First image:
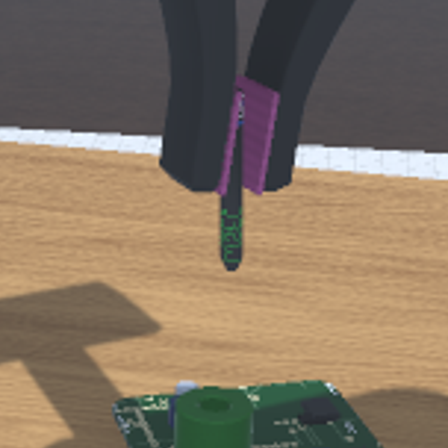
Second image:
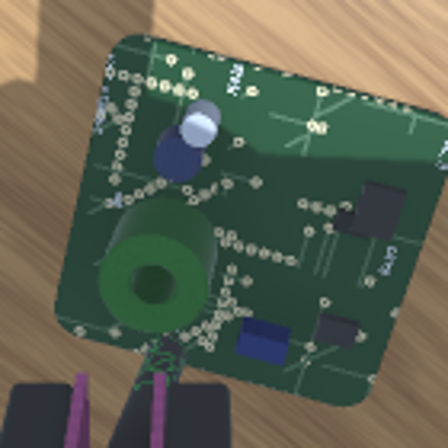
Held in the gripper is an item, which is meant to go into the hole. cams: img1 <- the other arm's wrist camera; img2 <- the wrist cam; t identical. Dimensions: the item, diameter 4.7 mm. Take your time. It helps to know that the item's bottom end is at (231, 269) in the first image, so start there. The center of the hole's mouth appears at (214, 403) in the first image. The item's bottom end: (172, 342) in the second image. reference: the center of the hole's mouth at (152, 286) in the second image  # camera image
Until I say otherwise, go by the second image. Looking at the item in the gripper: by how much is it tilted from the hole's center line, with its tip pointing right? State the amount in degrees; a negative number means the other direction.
4

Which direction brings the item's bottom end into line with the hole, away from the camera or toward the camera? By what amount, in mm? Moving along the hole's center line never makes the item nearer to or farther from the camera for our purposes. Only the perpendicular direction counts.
Away, 8 mm
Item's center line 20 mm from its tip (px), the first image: (230, 174)
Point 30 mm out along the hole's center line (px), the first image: (221, 264)
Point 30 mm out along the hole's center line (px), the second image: (113, 408)
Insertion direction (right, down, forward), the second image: [0.11, -0.38, 0.92]
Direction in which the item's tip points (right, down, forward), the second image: [0.18, -0.38, 0.91]
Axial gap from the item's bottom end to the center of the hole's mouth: 25 mm
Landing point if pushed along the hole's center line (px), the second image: (197, 246)
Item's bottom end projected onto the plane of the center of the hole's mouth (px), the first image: (225, 383)
